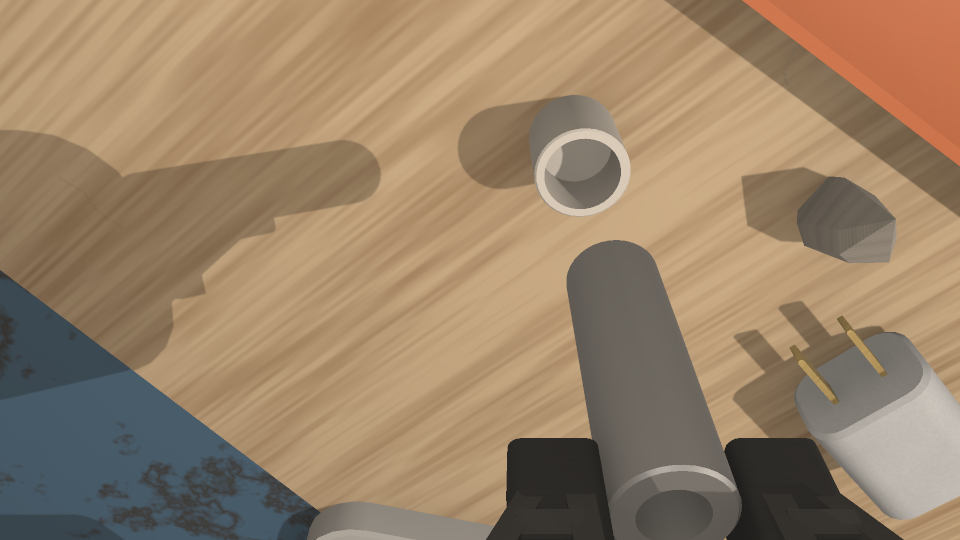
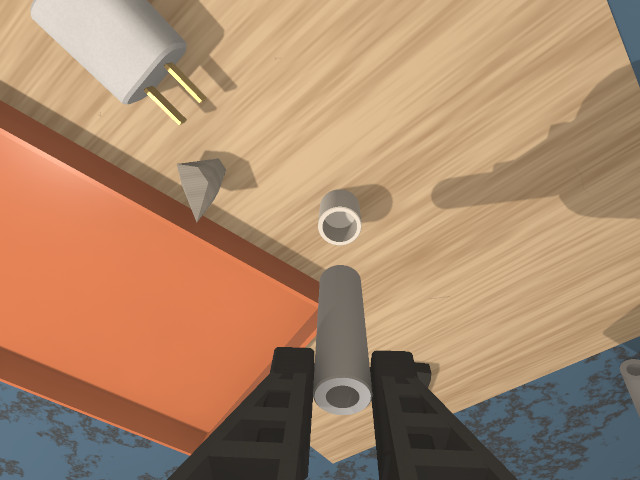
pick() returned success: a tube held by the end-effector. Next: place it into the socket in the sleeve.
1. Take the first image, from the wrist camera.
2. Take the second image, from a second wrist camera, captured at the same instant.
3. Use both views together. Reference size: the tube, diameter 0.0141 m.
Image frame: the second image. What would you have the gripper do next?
It's lined up and straight, so guide it straight in.
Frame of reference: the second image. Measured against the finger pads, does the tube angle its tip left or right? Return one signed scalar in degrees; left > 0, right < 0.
0
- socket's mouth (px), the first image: x=582, y=174
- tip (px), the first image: x=612, y=280
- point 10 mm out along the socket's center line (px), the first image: x=588, y=197
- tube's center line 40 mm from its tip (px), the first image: x=662, y=472
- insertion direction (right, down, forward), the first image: [0.00, -0.52, 0.86]
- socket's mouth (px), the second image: x=339, y=227
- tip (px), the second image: x=340, y=282
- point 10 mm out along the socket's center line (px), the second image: x=339, y=238
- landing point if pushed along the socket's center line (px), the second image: x=339, y=227
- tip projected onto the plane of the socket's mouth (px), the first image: x=582, y=172
